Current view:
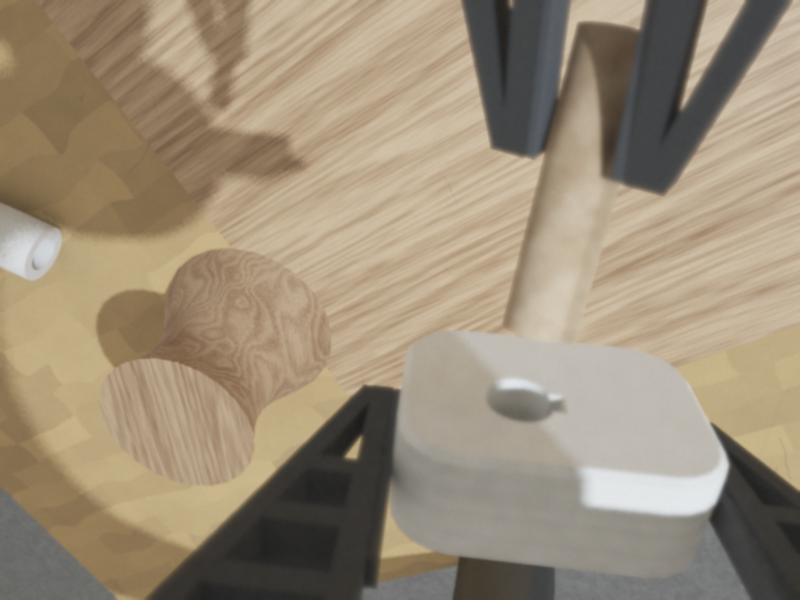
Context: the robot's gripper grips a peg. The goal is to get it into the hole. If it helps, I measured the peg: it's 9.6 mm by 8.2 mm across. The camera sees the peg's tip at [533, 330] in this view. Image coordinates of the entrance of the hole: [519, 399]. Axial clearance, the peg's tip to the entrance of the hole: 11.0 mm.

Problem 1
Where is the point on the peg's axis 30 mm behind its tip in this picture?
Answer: [595, 94]

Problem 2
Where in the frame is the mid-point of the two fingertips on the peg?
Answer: [579, 164]

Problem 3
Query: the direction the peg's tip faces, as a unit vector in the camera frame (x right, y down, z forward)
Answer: [-0.20, 0.95, 0.26]

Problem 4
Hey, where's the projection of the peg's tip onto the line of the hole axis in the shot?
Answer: [533, 331]

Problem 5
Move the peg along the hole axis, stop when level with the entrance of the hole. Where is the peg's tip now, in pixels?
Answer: [519, 399]

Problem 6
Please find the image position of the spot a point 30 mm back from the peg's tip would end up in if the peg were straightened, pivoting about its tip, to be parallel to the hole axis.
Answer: [578, 95]

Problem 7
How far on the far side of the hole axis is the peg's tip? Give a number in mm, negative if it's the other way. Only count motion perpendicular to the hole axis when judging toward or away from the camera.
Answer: +0.1

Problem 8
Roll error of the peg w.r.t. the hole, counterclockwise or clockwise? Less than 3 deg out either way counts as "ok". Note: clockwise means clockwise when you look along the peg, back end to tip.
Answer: clockwise

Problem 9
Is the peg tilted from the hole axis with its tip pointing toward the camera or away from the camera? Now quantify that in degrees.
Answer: toward, 14 deg

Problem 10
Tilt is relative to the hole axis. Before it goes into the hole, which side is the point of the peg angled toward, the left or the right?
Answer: It's angled toward the left.

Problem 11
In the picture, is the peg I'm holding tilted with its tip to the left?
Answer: Yes

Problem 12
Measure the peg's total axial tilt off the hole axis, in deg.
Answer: 14 deg
